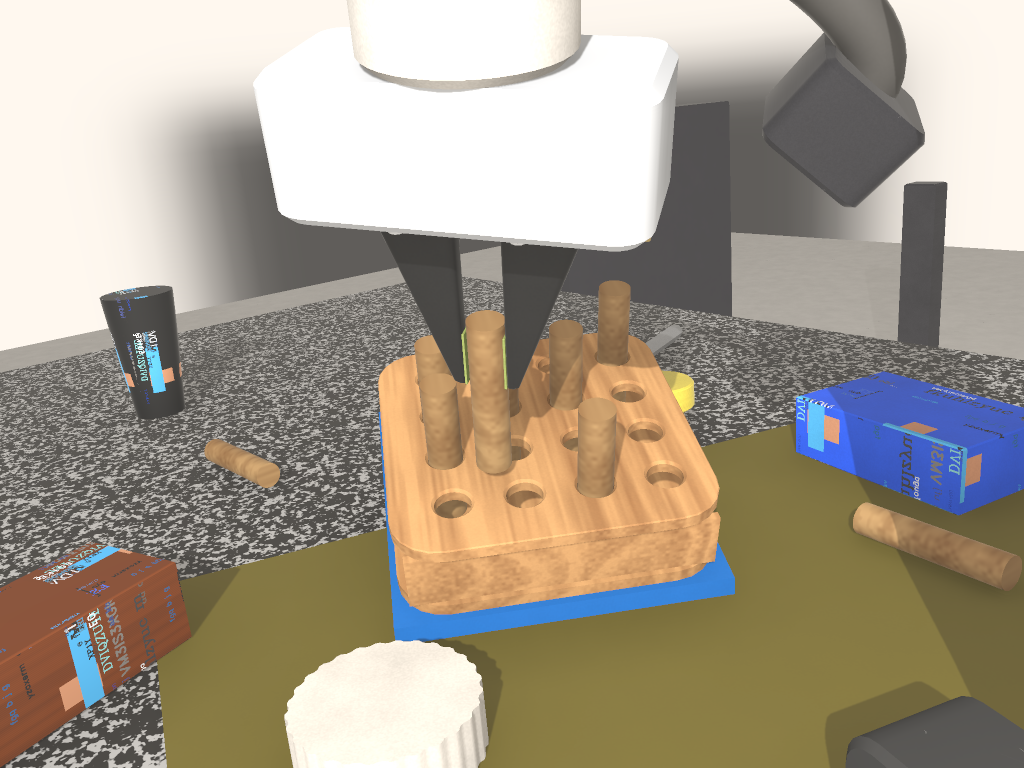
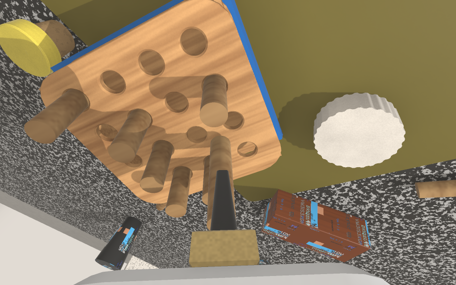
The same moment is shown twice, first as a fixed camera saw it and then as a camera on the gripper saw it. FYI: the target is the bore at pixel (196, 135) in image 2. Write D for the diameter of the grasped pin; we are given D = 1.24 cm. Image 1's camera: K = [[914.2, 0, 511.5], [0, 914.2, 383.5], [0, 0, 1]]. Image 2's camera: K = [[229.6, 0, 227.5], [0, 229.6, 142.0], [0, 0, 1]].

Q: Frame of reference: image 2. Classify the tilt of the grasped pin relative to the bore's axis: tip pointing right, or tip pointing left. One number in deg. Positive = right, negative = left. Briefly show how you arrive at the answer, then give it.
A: Tip at (220, 143)
20 mm back along its center line: (220, 165)
If it were straight, that would be at (220, 165)
The difference has a component of 0.0 px right
At about 1.82 px/mm, that's 0.0 / 1.82 = 0.0 mm
Its back end leans asin(0.0 / 20) = 0° that way
=> 0

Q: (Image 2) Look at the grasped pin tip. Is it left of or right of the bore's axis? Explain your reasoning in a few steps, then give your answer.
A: Tip at (220, 143), bore at (196, 135)
Gap along the axis ≈ 5.5 mm
Pushed straight in, it lands at (220, 138)
Its miss has a component of 24.0 px right
Scale that way ≈ 1.58 px/mm
Offset = 24.0 / 1.58 = 15.2 mm
=> right

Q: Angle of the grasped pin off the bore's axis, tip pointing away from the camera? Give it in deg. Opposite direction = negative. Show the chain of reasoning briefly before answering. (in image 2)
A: If it were straight, the grasped pin would be seen about 36° from end-on
It's seen about 36° from end-on
Its back end leans 36 - 36 = 0°
=> 0

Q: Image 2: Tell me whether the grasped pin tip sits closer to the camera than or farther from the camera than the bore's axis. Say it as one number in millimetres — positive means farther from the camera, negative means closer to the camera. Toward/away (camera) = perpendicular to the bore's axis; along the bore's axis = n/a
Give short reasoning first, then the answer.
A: Image 2: tip at (220, 143), bore at (196, 135)
Image 1: tip at (494, 461), bore at (513, 447)
Let g be the gap along the axis, d the offset away from image 2's camera, and s the offset to the right in image 2
s ≈ 15.2 mm
In image 2 it looks 3.0 mm out along the axis: 0.57 g + 0.82 d - 0.07 s = 3.0
In image 1 it looks -6.8 mm across the axis (right is positive): -0.93 d - 0.37 s = -6.8
Solving: g = 5.3 mm, d = 1.3 mm
=> 1.3

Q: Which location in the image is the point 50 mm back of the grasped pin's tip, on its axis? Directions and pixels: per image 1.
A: (486, 340)

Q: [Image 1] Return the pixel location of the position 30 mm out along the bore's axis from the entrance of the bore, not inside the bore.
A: (510, 380)

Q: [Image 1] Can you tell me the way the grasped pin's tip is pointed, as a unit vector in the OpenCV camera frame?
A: [0.04, 0.81, 0.59]

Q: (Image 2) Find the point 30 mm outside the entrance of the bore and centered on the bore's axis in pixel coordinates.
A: (192, 168)

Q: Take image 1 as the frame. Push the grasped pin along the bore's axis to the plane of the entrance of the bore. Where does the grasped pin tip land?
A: (494, 473)
